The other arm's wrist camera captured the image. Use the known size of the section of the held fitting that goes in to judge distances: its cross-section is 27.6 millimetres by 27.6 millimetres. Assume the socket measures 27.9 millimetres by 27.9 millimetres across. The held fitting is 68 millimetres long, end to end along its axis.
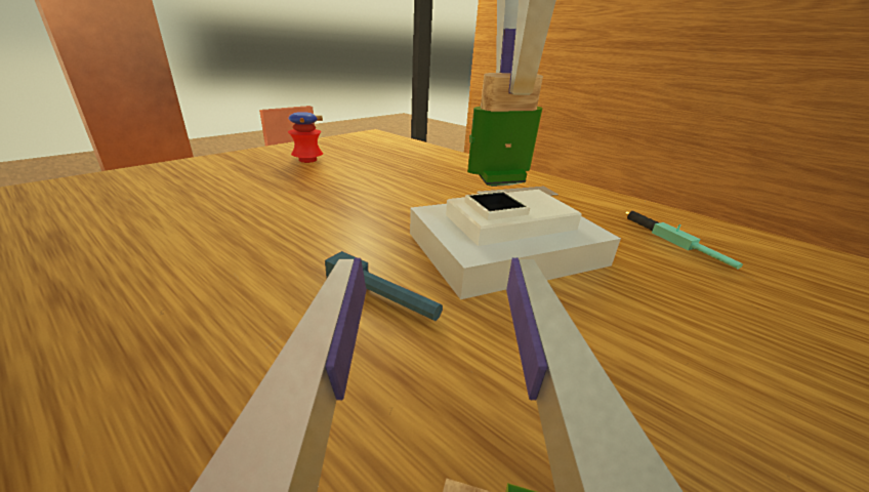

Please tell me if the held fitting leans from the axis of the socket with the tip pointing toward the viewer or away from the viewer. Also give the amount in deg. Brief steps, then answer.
If it were straight, the held fitting would be seen about 72° from end-on
It's seen about 66° from end-on
Its rear end leans 72 - 66 = 6° toward the viewer, so its tip points away from the viewer
Answer: Away, 6°

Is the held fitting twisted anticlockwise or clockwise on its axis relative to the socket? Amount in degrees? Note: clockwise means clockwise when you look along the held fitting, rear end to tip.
Clockwise, 10°

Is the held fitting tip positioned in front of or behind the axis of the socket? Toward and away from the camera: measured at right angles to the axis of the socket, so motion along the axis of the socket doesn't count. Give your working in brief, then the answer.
Tip at (497, 182), socket at (496, 201)
Gap along the axis ≈ 11.4 mm
Pushed straight in, it lands at (495, 197)
Its miss has a component of 3.2 px away from the viewer
Scale that way ≈ 0.51 px/mm
Offset = 3.2 / 0.51 = 6.3 mm
Answer: Behind

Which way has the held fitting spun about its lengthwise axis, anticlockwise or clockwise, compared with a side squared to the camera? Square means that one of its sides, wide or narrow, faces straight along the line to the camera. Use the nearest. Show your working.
Across its tip, its midline runs from (489, 182) to (505, 181)
Square to the camera, that would run from (488, 181) to (506, 183)
So it's rolled about 25° anticlockwise
Answer: Anticlockwise

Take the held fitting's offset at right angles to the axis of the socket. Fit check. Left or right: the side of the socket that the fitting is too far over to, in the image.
Left

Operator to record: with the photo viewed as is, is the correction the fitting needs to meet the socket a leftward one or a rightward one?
Rightward

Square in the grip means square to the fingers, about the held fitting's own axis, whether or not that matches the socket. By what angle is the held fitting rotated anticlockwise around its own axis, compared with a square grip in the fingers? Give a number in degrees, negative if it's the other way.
0
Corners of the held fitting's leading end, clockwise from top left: (486, 179), (502, 178), (509, 185), (492, 186)
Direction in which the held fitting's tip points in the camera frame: [-0.05, 0.82, 0.57]
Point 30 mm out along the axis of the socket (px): (503, 158)
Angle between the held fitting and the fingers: 6°
